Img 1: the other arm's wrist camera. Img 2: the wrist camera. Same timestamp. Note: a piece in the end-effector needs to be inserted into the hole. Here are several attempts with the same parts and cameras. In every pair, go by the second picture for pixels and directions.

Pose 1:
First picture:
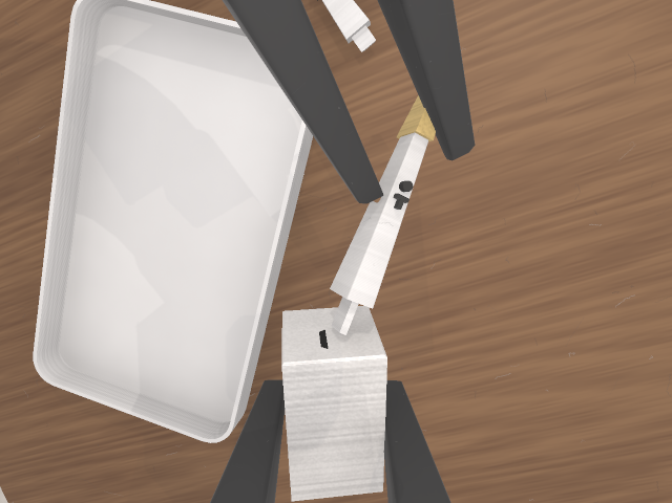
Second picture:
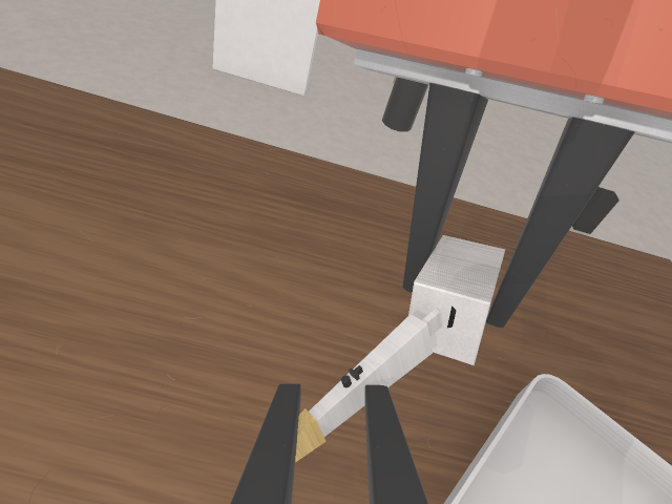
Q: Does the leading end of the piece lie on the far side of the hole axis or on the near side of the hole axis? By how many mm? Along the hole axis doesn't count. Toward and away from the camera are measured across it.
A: Far side, 0.9 mm
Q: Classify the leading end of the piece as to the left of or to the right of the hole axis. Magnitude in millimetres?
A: Left, 3.8 mm
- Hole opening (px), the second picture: (451, 317)
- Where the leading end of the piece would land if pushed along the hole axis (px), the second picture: (440, 315)

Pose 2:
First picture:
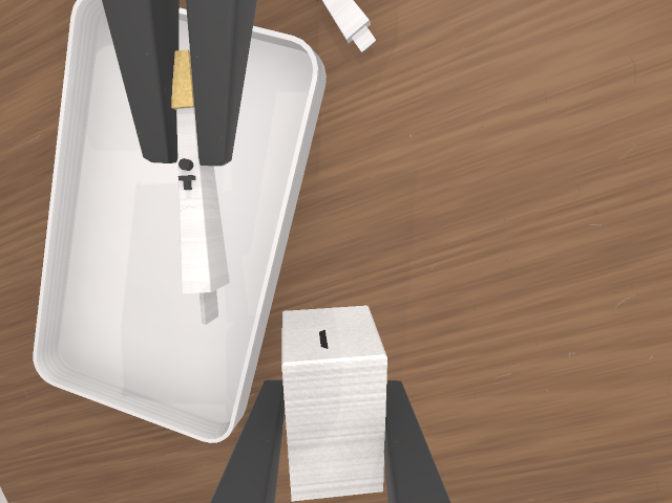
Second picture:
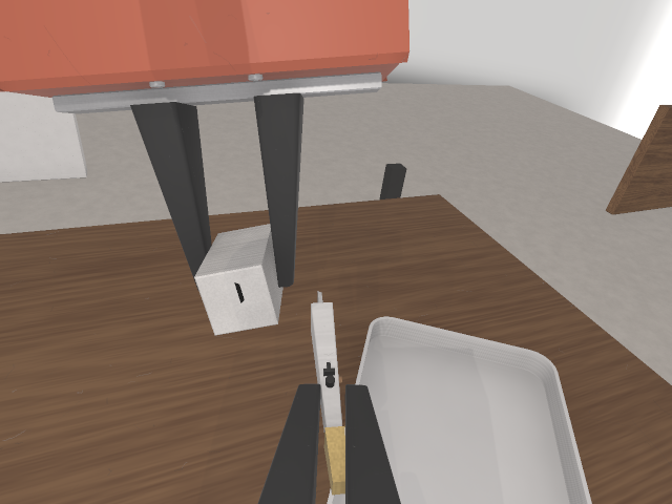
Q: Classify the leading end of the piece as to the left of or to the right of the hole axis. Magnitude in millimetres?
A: Right, 30.2 mm
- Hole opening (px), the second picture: (239, 292)
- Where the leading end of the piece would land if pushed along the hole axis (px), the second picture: (319, 293)

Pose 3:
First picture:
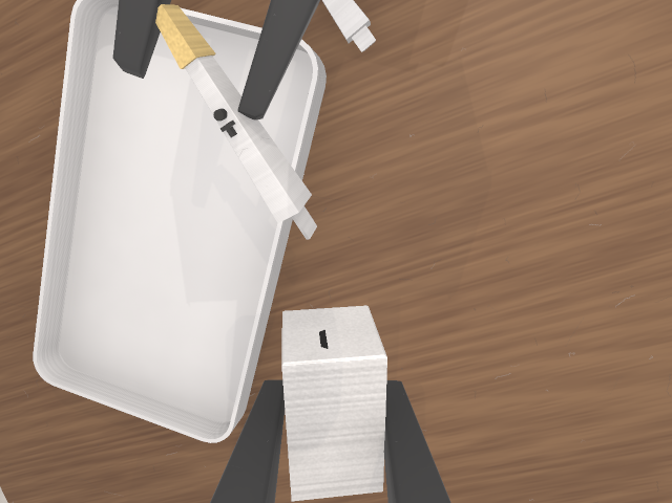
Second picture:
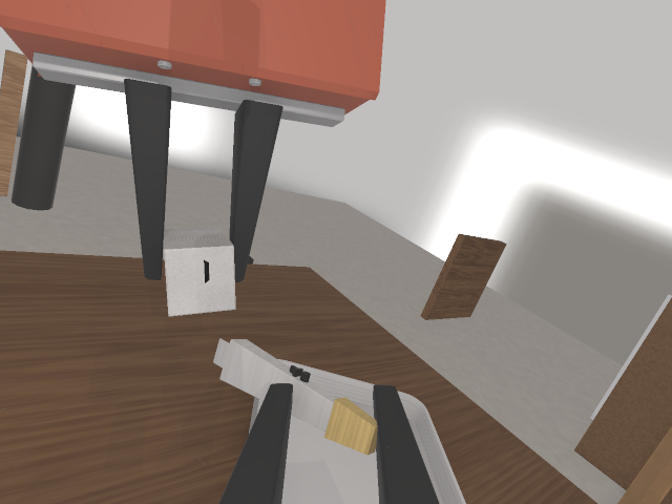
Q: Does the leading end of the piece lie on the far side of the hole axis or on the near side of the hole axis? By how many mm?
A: Far side, 23.4 mm
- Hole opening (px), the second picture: (206, 271)
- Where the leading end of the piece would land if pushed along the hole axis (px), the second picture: (211, 328)

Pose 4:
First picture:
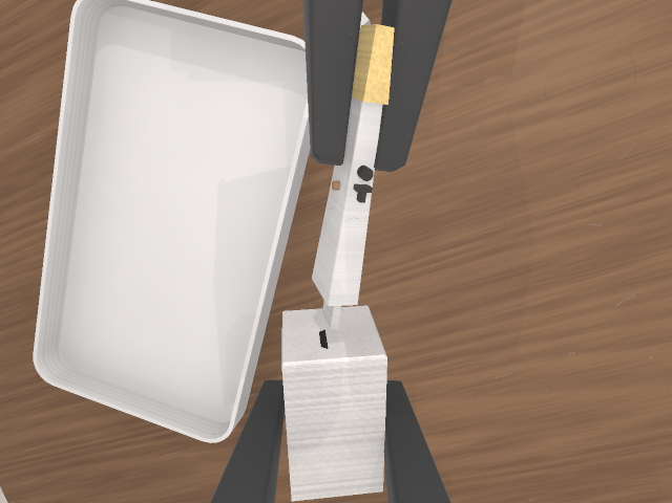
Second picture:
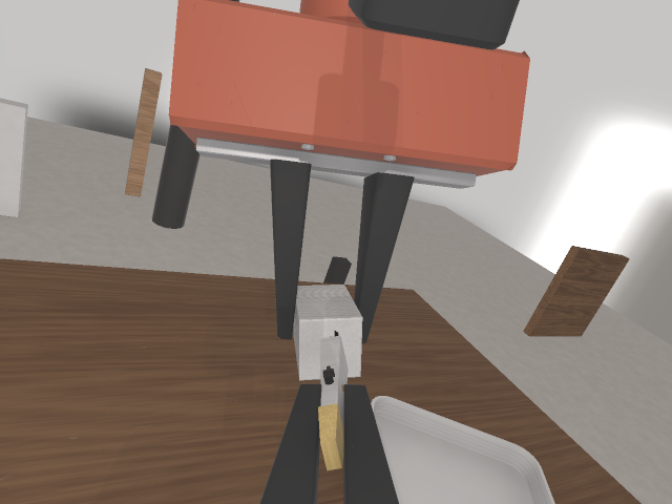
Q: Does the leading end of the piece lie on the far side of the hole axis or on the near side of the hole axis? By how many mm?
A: Near side, 1.0 mm
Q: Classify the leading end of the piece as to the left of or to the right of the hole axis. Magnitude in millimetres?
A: Left, 1.3 mm
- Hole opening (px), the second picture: (336, 340)
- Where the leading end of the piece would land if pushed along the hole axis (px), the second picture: (332, 339)

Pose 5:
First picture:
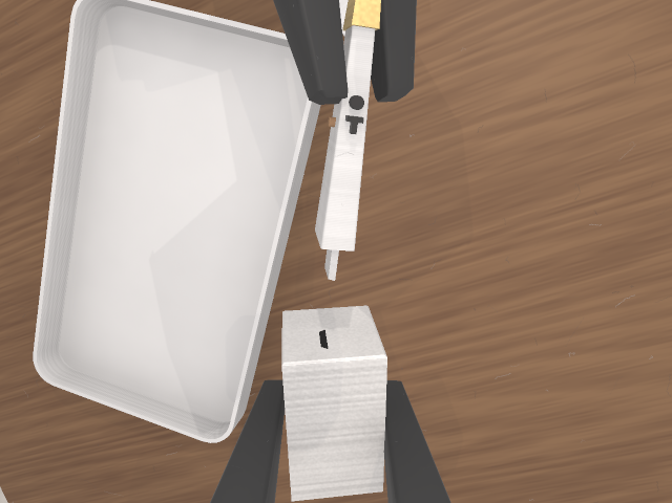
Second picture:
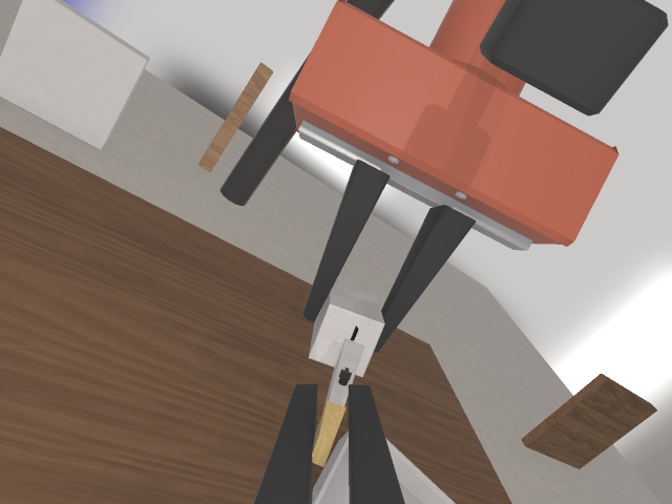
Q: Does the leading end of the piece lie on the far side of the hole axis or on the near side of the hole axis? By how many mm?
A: Near side, 1.2 mm
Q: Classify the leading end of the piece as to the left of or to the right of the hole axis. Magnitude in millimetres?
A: Left, 1.6 mm
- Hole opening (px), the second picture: (354, 335)
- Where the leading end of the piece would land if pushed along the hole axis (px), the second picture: (350, 333)
